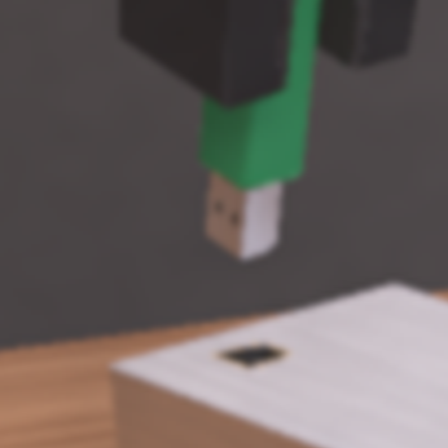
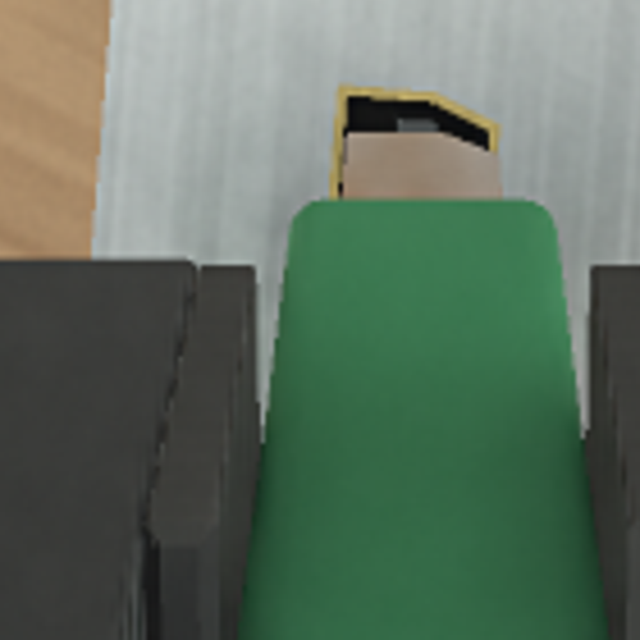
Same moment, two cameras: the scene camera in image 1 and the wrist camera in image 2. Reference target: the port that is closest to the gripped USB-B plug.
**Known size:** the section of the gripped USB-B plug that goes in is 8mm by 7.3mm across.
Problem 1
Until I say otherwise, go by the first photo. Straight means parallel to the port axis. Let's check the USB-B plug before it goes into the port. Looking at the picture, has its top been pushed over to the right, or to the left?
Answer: Right
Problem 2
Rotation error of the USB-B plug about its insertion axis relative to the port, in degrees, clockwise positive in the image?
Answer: -5
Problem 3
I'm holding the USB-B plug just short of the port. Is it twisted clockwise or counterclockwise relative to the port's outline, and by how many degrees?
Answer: Counterclockwise, 5 degrees.
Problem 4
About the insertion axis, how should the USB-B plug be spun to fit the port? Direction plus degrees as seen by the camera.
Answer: CW 5°
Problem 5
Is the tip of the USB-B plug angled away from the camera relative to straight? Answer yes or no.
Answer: yes
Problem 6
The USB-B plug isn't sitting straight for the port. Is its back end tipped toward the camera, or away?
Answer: Toward
